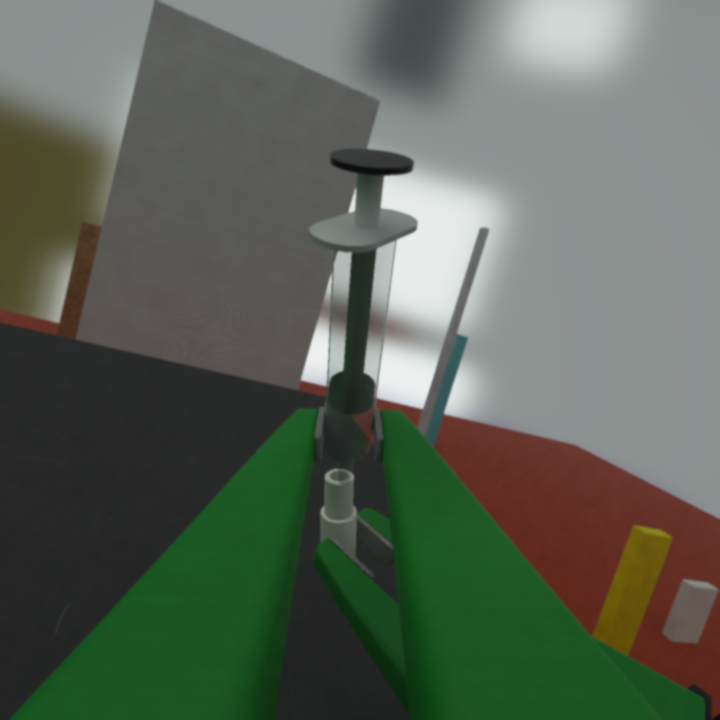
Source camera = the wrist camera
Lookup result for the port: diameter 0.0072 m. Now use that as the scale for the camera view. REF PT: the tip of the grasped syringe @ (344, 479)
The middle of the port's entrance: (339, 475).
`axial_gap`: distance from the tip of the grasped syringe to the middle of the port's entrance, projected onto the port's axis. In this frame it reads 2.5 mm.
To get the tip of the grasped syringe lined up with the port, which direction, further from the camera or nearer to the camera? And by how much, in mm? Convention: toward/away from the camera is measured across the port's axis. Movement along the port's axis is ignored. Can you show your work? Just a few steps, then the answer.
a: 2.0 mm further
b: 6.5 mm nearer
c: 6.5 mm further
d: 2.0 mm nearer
Tip at (344, 479), port at (339, 475)
Gap along the axis ≈ 2.5 mm
Pushed straight in, it lands at (343, 485)
Its miss has a component of 9.9 px nearer to the camera
Scale that way ≈ 1.53 px/mm
Offset = 9.9 / 1.53 = 6.5 mm
So: c

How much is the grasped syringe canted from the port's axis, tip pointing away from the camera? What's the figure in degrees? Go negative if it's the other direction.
18

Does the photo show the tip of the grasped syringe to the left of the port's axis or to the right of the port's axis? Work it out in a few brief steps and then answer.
Tip at (344, 479), port at (339, 475)
Gap along the axis ≈ 2.5 mm
Pushed straight in, it lands at (343, 485)
Its miss has a component of 4.8 px to the right
Scale that way ≈ 2.78 px/mm
Offset = 4.8 / 2.78 = 1.7 mm
So: Right
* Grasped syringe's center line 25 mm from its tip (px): (348, 427)
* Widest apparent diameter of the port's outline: 20 px
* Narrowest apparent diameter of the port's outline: 11 px
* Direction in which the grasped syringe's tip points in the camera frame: [-0.08, 0.82, 0.57]
